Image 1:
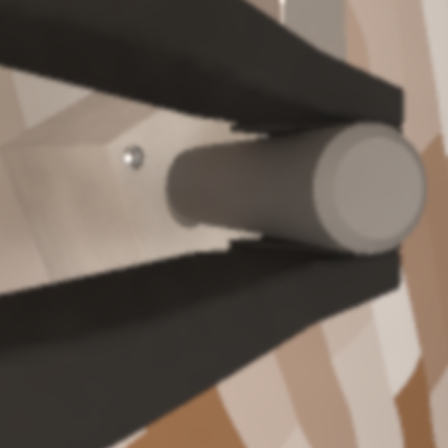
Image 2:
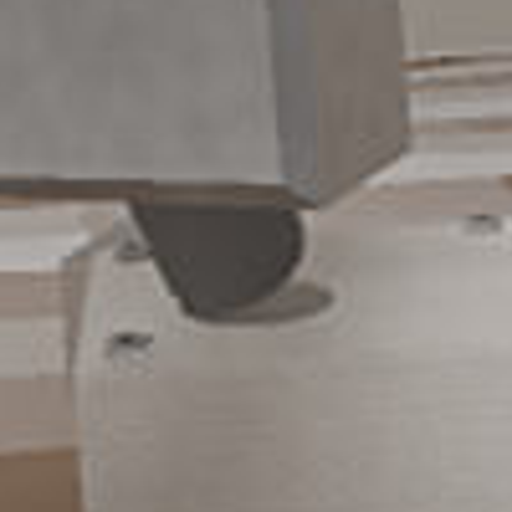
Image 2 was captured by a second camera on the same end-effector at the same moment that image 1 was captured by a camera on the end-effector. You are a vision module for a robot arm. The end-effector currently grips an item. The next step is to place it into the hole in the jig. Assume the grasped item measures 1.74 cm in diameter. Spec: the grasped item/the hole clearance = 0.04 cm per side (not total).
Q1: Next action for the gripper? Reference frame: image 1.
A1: Swing the item's back end 34.0° away from the camera, pivoting on its tip. Move the item 1 mm down in the image and 2 mm away from the camera. Then slide it straight in.
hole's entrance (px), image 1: (191, 188)
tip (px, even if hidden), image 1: (201, 184)
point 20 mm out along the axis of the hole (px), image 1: (261, 190)
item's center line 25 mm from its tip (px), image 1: (238, 185)
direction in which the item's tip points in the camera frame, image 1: [-0.47, 0.00, 0.88]
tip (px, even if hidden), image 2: (237, 262)
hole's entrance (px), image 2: (256, 301)
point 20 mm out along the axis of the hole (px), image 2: (242, 129)
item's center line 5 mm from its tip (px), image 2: (225, 232)
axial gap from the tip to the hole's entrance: 5 mm
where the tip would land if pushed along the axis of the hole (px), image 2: (241, 306)
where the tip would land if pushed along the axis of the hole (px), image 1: (184, 184)
